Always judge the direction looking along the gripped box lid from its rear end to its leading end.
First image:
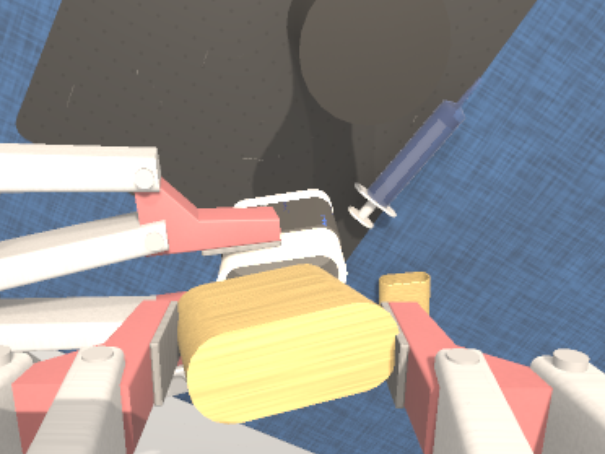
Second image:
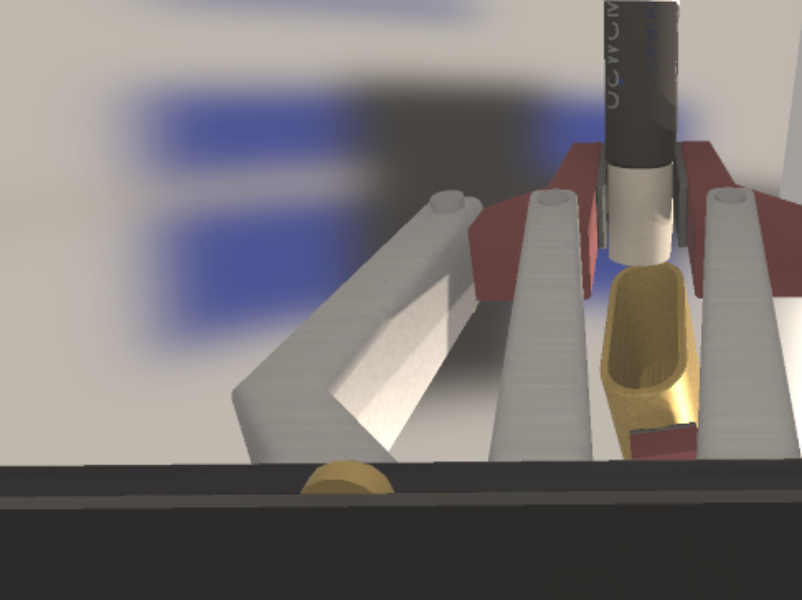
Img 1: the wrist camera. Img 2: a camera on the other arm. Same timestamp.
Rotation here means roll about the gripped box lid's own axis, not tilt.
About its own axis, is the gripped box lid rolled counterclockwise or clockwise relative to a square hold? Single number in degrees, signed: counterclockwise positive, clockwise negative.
+9
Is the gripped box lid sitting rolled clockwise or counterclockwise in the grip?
counterclockwise
